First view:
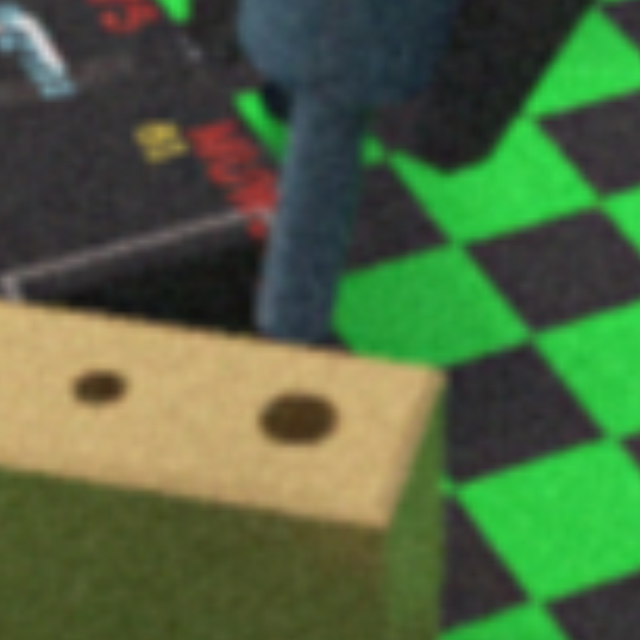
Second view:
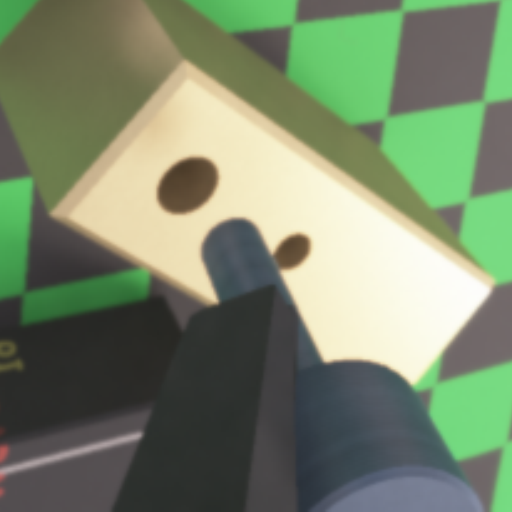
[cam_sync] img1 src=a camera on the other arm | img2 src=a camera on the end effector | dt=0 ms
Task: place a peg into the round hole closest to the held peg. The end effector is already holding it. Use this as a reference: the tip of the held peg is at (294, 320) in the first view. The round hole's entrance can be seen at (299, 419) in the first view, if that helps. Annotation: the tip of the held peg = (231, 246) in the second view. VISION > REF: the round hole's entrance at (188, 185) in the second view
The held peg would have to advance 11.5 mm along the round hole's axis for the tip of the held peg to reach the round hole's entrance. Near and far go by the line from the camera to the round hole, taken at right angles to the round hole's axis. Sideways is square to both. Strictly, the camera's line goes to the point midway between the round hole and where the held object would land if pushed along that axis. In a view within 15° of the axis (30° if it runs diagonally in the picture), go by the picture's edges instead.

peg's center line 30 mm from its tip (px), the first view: (346, 39)
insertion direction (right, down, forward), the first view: [-0.04, 0.85, 0.52]
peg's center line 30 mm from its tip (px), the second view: (325, 458)
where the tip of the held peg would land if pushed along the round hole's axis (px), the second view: (192, 182)
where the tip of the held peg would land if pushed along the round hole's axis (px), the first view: (296, 422)

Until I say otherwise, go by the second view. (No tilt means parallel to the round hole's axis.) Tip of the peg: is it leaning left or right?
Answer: Right.

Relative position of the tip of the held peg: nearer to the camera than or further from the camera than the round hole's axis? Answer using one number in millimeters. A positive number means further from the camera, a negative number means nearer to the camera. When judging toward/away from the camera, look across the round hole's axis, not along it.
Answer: 0.0

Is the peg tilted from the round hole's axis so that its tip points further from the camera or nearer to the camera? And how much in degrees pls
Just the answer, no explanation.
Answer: further, 7.5°

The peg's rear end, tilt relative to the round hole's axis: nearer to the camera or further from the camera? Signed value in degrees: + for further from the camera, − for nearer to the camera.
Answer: -7.5
